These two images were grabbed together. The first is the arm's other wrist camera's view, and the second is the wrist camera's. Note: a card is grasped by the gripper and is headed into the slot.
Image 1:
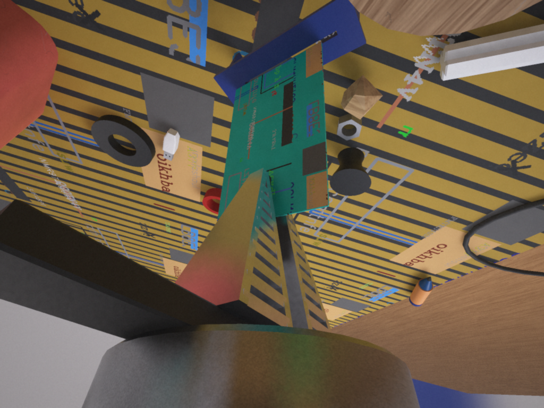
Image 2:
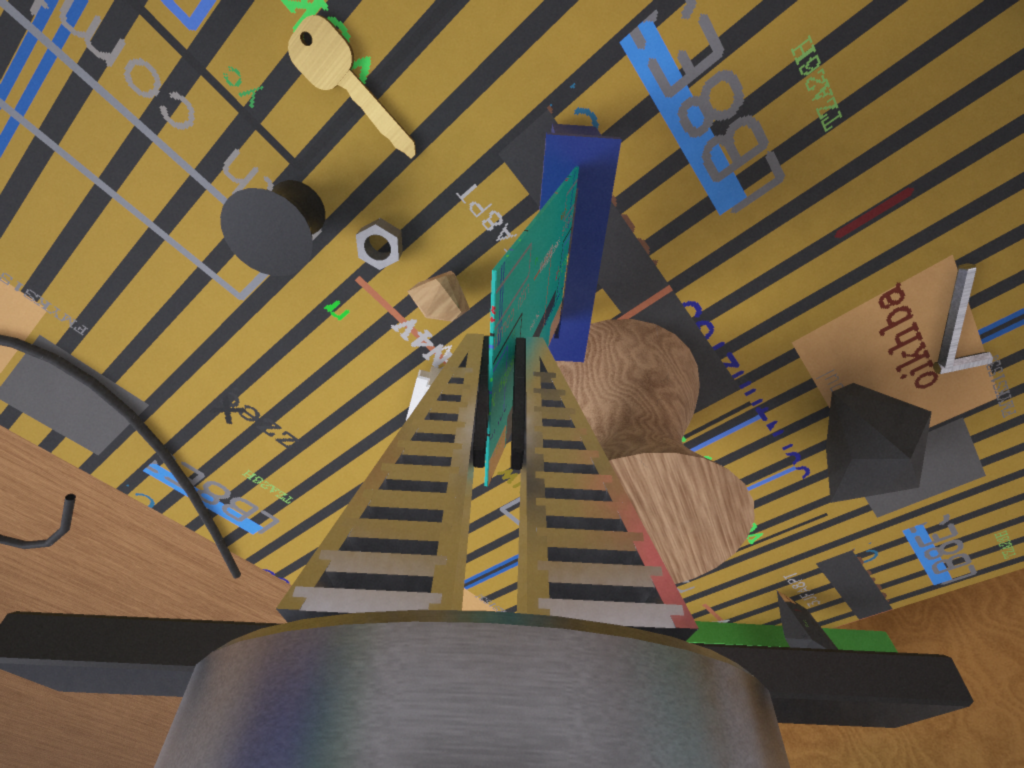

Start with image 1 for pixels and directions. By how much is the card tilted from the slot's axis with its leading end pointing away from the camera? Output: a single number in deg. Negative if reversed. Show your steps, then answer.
Leading end at (274, 68)
50 mm back along its center line: (269, 145)
If it were straight, that would be at (252, 126)
The difference has a component of 13.8 px farther from the camera
At about 1.77 px/mm, that's 13.8 / 1.77 = 7.8 mm
Its tail end leans asin(7.8 / 50) = 9° that way, so its leading end points closer to the camera
=> -9

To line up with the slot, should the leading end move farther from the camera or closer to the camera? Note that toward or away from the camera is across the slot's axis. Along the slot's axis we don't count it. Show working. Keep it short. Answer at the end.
Image 1: leading end at (274, 68), slot at (286, 61)
Image 2: leading end at (567, 250), slot at (565, 270)
Let g be the gap along the axis, d the offset away from image 1's camera, and s the offset to the right in image 1
s ≈ -4.4 mm
In image 1 it looks 5.2 mm out along the axis: 0.44 g + 0.9 d + 0.03 s = 5.2
In image 2 it looks -6.3 mm out along the axis: 0.4 g - 0.85 d + 0.35 s = -6.3
Solving: g = 0.3 mm, d = 5.8 mm
=> closer

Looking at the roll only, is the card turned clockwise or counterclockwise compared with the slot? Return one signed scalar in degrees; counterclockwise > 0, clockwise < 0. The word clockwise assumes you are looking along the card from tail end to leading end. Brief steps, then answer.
Across its leading end, its midline runs from (238, 89) to (319, 43)
Matched to the slot, that would run from (238, 89) to (319, 43)
So it's rolled about 0°
=> 0

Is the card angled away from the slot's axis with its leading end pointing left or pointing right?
left

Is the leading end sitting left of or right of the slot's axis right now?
left
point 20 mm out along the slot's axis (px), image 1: (279, 81)
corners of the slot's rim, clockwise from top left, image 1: (245, 82), (335, 31), (336, 35), (247, 85)
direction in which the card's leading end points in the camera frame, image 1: [0.05, -0.91, 0.41]
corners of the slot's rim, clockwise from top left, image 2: (572, 189), (578, 189), (559, 337), (554, 337)
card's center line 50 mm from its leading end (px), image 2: (531, 316)
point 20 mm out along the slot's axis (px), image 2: (569, 295)
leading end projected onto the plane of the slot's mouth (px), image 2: (567, 250)
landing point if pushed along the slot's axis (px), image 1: (274, 68)
